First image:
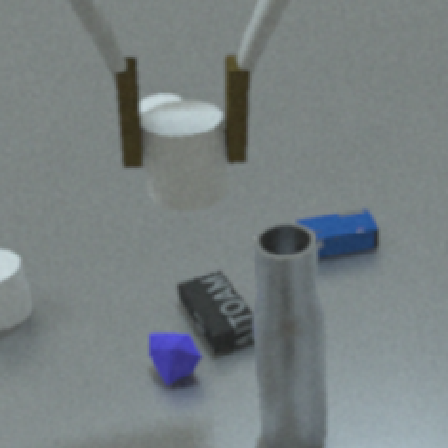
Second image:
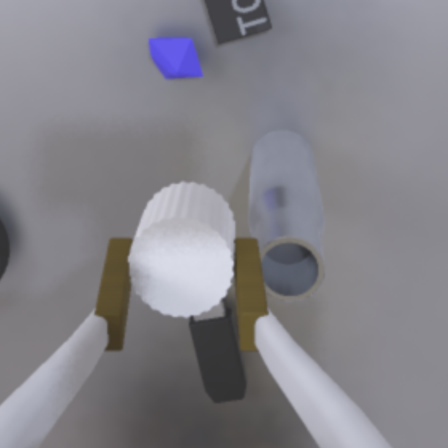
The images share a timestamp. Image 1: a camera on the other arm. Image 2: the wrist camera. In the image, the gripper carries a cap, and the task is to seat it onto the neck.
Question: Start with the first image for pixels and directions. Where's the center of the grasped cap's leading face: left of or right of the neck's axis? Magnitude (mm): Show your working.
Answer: Leading end at [188, 190], neck at [285, 240]
Gap along the axis ≈ 11.4 mm
Pushed straight on, it lands at [192, 220]
Its miss has a component of 90.3 px left
Scale that way ≈ 3.21 px/mm
Offset = 90.3 / 3.21 = 28.1 mm
=> left, 28.1 mm

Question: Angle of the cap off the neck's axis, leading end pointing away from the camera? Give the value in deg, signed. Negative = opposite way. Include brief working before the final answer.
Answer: If it were straight, the cap would be seen about 57° from end-on
It's seen about 60° from end-on
Its back end leans 60 - 57 = 3° farther from the camera, so its leading end points closer to the camera
=> -3

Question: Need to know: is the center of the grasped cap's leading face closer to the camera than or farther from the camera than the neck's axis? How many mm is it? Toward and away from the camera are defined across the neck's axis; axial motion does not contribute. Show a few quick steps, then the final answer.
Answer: The first image: leading end at [188, 190], neck at [285, 240]
The second image: leading end at [188, 227], neck at [289, 269]
Let g be the gap along the axis, d the offset away from the first image's camera, and s the offset to the right in the first image
s ≈ -28.1 mm
In the first image it looks 16.8 mm out along the axis: 0.8 g + 0.59 d + 0.04 s = 16.8
In the second image it looks -11.5 mm out along the axis: 0.46 g - 0.88 d + 0.14 s = -11.5
Solving: g = 11.6 mm, d = 14.7 mm
=> farther, 14.7 mm
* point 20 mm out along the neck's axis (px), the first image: [282, 185]
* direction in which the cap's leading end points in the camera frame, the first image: [0.00, 0.83, 0.56]
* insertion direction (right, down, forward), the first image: [0.01, 0.79, 0.61]
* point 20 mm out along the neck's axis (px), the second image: [291, 307]
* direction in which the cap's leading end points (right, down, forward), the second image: [0.06, -0.13, 0.99]
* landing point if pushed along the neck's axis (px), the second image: [192, 209]
